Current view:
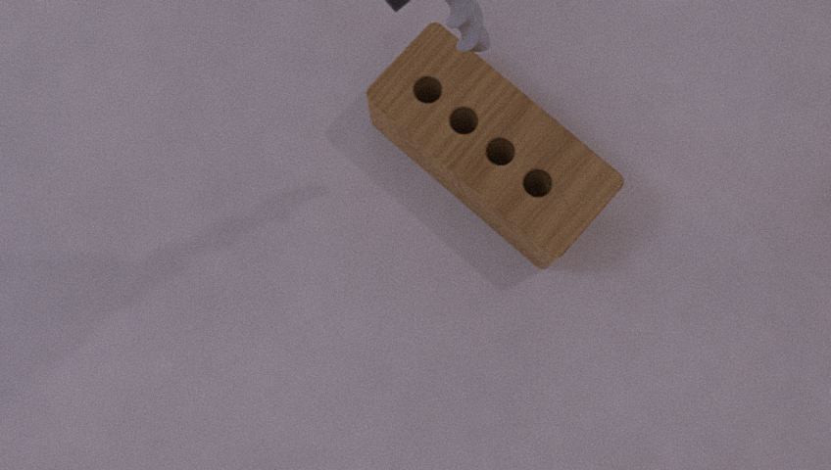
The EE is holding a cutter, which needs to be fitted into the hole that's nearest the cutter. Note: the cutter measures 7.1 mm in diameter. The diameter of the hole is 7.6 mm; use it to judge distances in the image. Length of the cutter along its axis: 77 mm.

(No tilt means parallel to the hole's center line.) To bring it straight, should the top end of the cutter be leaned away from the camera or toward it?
Lean it 11 degrees away from the camera.
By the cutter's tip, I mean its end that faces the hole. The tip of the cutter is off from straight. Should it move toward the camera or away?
toward
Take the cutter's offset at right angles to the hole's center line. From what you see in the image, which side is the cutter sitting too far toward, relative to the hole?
The left
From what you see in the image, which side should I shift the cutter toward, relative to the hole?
The right
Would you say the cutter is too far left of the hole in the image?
Yes
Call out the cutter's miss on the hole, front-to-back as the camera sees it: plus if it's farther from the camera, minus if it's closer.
+1.6 mm
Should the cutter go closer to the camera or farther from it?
Closer
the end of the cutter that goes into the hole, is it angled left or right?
right
